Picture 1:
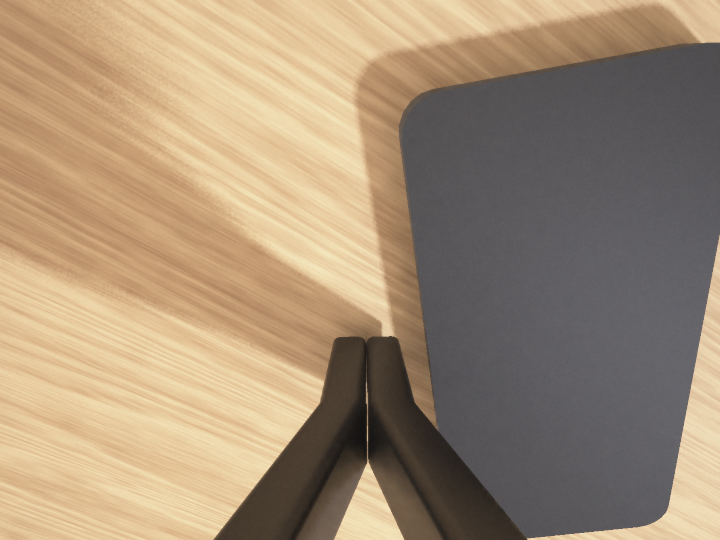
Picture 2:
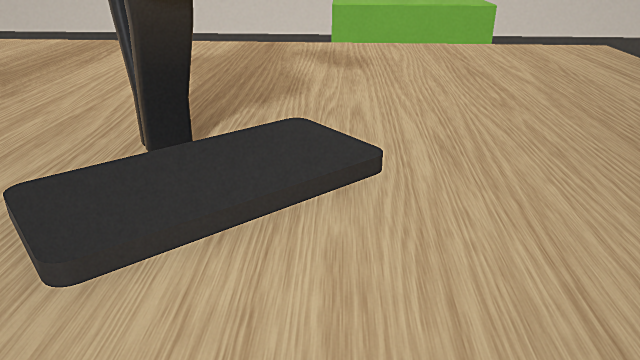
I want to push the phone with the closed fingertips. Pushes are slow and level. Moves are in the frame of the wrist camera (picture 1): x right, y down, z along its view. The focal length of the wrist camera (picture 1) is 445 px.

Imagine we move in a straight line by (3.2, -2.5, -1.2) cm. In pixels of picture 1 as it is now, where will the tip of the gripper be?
(482, 288)

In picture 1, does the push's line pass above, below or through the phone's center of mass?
Above it

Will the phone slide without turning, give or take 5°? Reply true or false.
false

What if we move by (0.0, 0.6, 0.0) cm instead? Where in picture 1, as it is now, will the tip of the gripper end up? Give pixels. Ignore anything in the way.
(366, 390)

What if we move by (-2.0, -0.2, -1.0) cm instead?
(296, 370)

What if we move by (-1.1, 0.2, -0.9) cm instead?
(328, 384)

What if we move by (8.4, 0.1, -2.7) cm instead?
(715, 397)
